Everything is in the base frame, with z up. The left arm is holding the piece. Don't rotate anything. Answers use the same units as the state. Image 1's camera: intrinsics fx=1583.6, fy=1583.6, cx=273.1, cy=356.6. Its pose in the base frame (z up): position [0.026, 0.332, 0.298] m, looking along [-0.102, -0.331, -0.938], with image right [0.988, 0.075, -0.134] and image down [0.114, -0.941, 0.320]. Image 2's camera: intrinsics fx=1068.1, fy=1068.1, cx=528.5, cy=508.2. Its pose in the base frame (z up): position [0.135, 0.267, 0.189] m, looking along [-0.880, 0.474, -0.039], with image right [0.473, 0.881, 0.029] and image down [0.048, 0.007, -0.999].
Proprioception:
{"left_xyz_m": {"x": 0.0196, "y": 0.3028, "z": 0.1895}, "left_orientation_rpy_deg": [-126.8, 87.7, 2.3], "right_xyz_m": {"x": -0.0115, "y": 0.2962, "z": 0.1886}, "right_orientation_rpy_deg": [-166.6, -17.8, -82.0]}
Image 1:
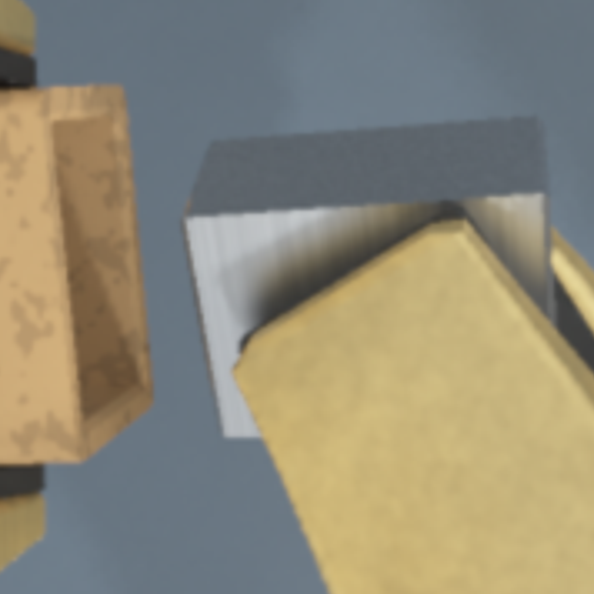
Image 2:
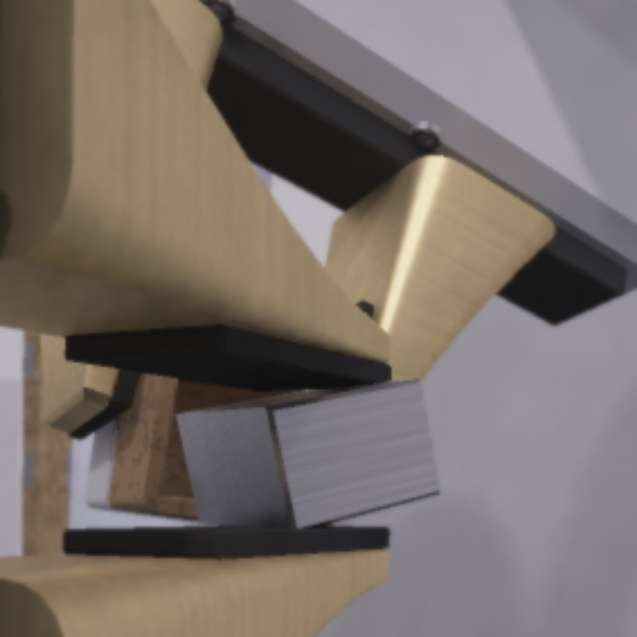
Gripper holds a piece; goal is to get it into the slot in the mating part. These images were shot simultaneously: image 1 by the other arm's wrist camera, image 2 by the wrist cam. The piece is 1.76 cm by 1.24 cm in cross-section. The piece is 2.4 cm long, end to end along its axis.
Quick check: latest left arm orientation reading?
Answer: [-126.8, 87.7, 2.3]
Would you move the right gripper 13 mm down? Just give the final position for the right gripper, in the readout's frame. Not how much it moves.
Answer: {"x": -0.0115, "y": 0.2962, "z": 0.1756}
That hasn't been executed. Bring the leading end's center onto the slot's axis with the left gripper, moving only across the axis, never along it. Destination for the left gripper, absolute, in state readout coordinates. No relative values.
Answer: {"x": 0.0190, "y": 0.3055, "z": 0.1909}
